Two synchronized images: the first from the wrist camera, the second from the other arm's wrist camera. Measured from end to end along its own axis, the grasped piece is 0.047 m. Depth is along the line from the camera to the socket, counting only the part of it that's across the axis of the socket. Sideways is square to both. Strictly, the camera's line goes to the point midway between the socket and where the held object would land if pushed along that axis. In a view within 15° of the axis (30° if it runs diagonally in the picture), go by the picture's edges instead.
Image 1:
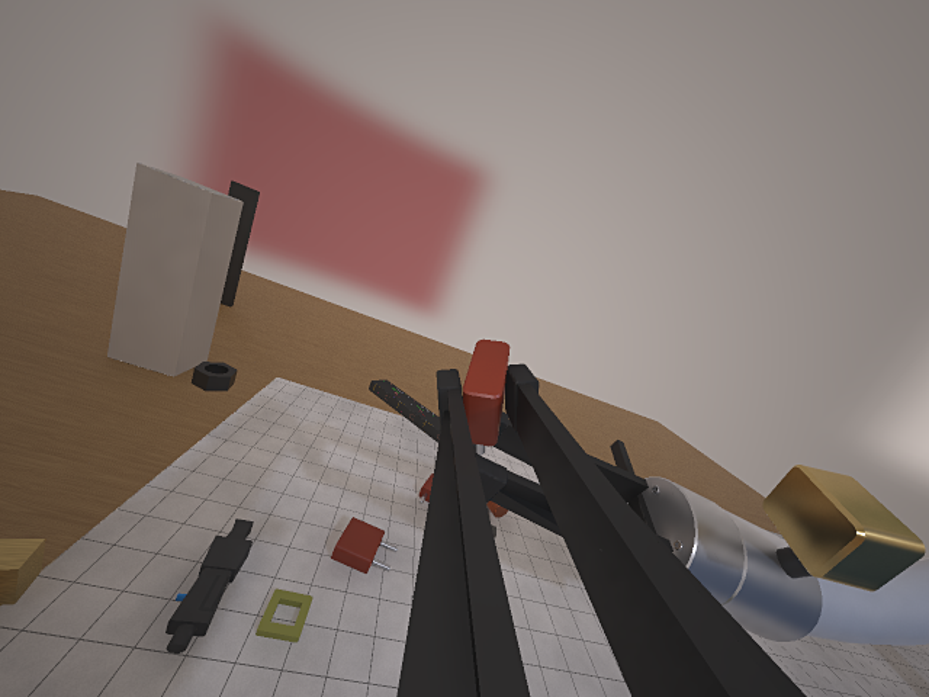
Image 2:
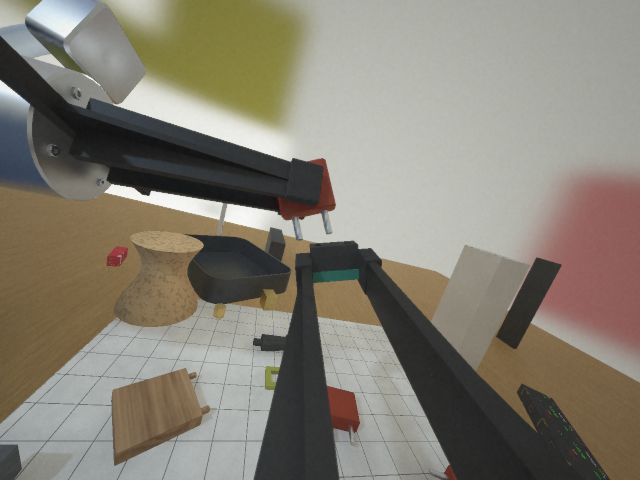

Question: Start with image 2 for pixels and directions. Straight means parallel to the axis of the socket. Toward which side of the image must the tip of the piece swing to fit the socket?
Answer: Left

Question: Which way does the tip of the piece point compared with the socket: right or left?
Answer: Right

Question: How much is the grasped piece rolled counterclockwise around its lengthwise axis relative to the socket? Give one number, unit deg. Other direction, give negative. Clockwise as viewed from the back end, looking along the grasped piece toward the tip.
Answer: -3

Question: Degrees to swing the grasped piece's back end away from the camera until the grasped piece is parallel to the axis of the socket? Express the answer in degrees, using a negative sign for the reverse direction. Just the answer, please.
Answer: -17

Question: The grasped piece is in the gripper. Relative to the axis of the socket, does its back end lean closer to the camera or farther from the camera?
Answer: Farther

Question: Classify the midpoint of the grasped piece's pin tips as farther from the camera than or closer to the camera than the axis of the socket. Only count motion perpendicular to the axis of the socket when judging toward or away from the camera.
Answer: Closer

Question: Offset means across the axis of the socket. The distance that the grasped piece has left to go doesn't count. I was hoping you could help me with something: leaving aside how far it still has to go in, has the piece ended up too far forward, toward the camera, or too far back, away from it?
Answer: forward

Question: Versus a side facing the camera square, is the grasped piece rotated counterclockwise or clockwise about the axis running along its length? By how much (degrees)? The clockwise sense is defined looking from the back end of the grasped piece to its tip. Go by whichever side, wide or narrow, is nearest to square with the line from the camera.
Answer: 0°

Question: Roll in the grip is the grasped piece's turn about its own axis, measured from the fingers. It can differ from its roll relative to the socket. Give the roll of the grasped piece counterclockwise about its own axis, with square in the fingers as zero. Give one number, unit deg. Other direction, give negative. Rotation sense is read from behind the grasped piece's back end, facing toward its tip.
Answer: -18
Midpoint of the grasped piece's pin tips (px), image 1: (483, 435)
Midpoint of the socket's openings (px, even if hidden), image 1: (475, 423)
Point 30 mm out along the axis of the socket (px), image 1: (496, 382)
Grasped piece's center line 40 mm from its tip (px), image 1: (487, 376)
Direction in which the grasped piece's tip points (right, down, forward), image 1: [0.02, 0.78, 0.63]
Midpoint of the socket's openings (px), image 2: (333, 243)
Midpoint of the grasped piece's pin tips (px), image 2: (314, 237)
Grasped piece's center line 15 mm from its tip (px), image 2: (309, 214)
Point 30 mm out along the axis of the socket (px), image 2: (331, 196)
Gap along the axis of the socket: 5.9 mm
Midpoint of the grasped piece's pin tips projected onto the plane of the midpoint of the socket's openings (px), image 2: (315, 246)
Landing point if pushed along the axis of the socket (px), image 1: (479, 442)
